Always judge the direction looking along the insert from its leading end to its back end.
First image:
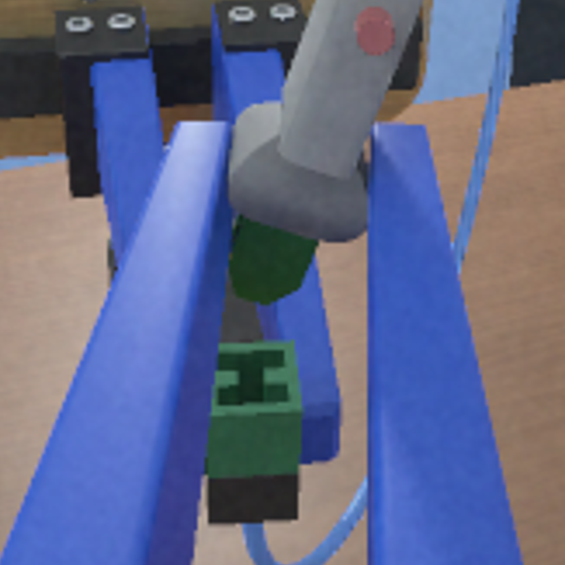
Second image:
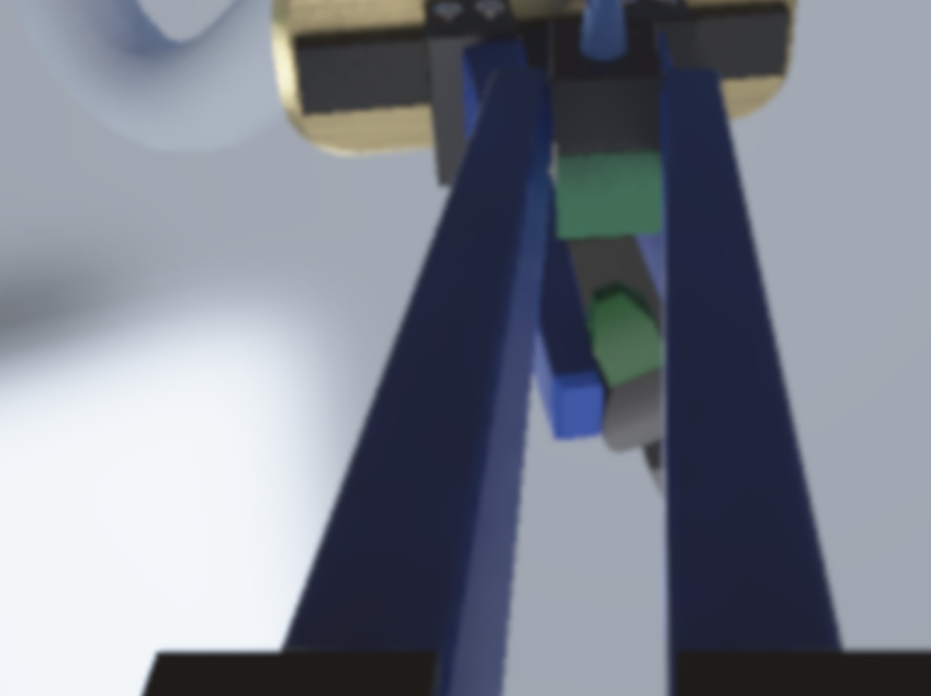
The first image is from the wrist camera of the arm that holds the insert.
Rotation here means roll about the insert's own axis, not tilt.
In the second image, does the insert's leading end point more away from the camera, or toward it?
Toward

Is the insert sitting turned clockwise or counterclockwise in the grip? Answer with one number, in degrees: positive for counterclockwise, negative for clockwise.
-2.1
